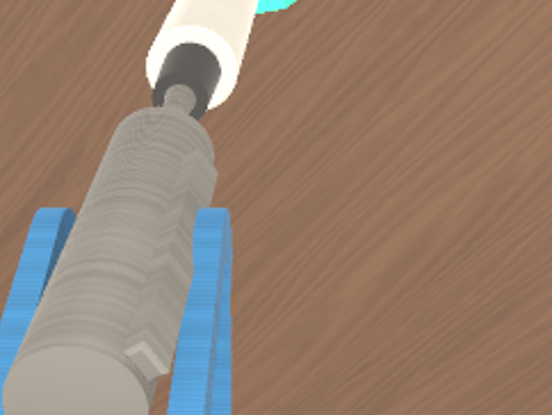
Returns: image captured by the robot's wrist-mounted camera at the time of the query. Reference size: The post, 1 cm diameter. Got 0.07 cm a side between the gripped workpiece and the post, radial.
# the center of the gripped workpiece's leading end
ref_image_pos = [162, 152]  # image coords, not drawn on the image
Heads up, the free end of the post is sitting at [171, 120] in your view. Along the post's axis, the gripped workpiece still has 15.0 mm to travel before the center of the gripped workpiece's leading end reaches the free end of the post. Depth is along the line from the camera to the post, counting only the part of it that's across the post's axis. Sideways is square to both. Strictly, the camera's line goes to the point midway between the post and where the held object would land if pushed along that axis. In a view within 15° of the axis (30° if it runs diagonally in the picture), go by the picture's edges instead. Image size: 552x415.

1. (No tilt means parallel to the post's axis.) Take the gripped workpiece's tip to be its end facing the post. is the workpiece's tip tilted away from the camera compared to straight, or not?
no
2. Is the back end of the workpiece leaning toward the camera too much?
No
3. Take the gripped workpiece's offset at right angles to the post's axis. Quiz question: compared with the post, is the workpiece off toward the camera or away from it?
Toward it
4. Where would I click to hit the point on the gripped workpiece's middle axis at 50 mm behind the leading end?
[82, 383]
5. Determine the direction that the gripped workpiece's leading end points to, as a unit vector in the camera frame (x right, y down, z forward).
[0.02, -0.45, 0.89]
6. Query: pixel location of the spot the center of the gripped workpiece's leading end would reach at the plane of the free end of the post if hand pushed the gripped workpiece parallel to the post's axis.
[177, 114]
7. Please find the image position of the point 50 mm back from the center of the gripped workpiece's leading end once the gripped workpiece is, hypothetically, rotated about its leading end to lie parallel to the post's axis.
[87, 345]
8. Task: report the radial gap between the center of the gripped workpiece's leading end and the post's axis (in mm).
1 mm
